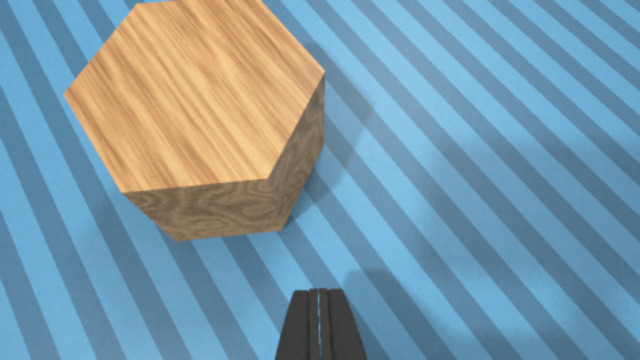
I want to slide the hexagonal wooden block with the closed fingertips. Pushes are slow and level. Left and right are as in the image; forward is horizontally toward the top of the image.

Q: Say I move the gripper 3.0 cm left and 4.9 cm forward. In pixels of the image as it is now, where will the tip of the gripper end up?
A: [219, 140]

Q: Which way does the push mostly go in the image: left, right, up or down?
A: up

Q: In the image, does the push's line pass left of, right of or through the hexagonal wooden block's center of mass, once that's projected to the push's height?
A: Through it

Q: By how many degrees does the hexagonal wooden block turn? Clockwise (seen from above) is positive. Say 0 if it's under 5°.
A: 0

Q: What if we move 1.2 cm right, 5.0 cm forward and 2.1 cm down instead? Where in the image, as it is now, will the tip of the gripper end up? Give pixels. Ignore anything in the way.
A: [355, 169]

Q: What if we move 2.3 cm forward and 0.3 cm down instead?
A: [319, 230]

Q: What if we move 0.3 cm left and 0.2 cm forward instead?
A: [305, 302]
